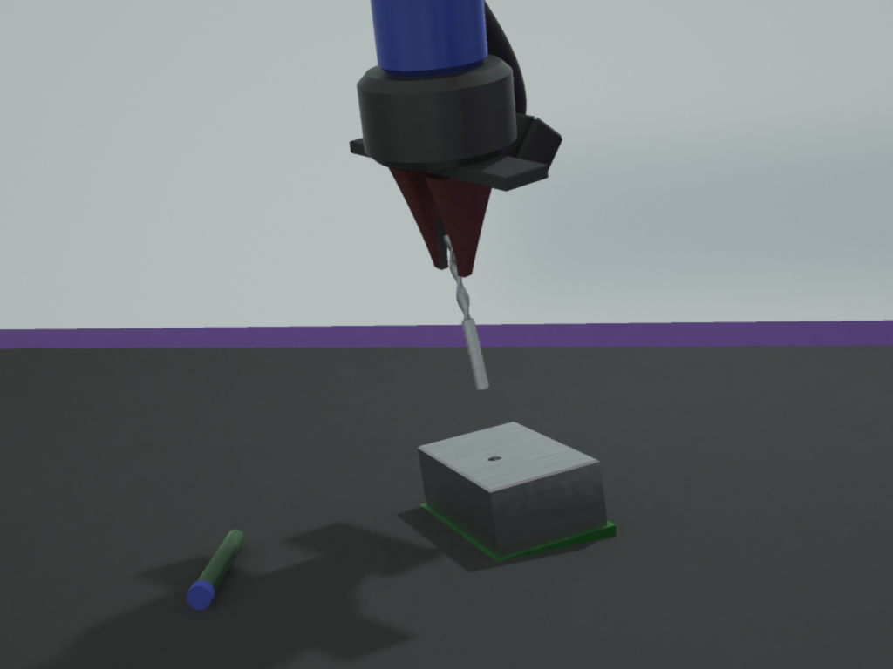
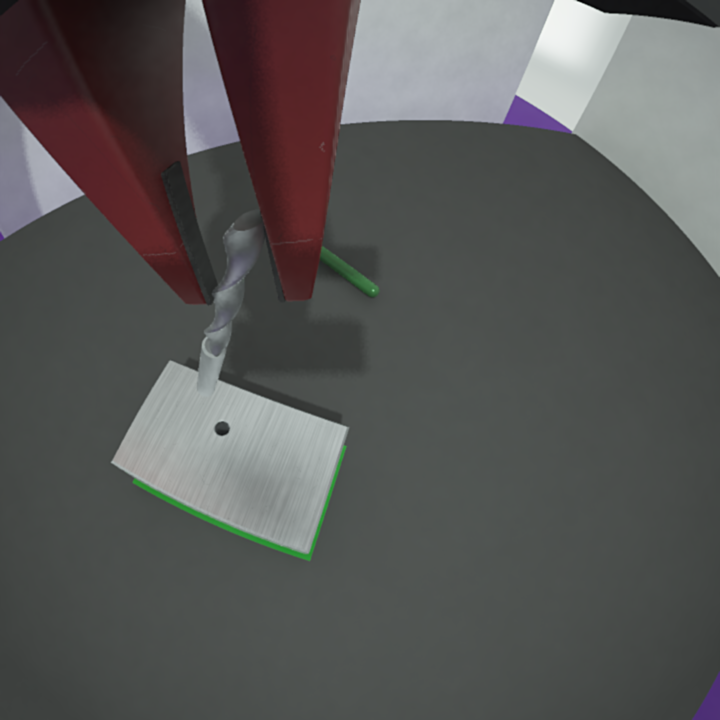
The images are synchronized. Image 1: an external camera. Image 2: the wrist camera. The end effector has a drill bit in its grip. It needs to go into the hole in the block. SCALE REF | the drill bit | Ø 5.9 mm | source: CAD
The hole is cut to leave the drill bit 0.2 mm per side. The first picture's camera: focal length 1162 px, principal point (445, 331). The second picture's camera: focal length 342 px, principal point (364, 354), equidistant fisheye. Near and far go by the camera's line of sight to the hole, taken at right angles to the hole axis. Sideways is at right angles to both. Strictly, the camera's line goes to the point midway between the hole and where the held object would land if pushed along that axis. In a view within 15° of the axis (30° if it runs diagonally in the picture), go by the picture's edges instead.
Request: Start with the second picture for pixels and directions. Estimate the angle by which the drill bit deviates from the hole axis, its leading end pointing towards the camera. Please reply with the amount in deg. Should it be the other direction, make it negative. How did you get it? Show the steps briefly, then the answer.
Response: Leading end at (205, 388)
50 mm back along its center line: (224, 307)
If it were straight, that would be at (162, 267)
The difference has a component of 48.6 px closer to the camera
At about 3.5 px/mm, that's 48.6 / 3.5 = 13.9 mm
Its tail end leans asin(13.9 / 50) = 16° that way, so its leading end points farther from the camera
So: -16
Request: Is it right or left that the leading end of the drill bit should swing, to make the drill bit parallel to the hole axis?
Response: right
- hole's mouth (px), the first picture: (494, 458)
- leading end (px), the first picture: (483, 389)
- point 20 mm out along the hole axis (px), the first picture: (488, 416)
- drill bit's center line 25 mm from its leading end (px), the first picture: (471, 336)
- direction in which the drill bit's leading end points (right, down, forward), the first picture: [0.21, 0.97, -0.13]
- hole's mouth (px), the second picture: (221, 428)
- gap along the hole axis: 33.0 mm
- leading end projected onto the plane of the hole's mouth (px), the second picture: (223, 427)
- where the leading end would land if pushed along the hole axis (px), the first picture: (493, 458)
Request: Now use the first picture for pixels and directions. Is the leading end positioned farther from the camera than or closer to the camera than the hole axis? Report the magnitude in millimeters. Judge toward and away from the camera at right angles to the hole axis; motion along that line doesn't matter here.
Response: 0.2 mm farther
